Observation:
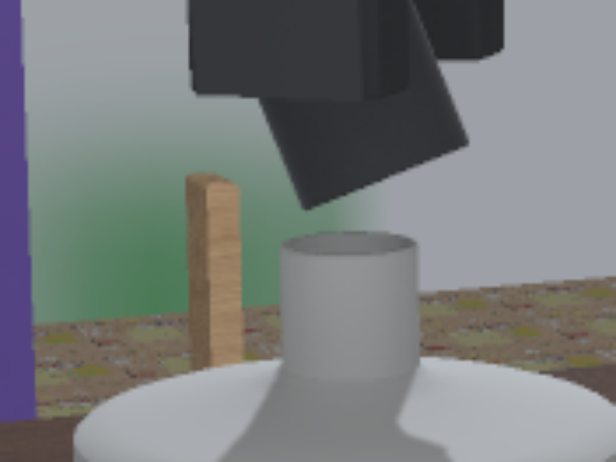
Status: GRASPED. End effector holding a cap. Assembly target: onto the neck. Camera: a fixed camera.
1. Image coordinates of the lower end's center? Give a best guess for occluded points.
(387, 178)
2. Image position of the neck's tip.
(348, 243)
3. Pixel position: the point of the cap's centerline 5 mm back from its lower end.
(370, 138)
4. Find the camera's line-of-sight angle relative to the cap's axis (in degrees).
90°
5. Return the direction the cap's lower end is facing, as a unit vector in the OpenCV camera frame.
[0.37, 0.93, 0.00]
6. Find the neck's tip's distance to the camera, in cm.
28.3 cm
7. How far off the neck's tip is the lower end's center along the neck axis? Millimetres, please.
6.9 mm
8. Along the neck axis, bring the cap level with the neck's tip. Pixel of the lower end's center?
(387, 237)
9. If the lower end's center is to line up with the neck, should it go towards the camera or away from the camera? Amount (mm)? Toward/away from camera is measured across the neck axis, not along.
Unclear from this view: probably between 7.0 mm towards and 3.0 mm away. I'd look again from closer, or from another side.
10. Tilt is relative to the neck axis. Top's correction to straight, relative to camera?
9° toward the camera.
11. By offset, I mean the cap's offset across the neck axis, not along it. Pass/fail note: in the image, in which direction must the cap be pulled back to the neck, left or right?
Left
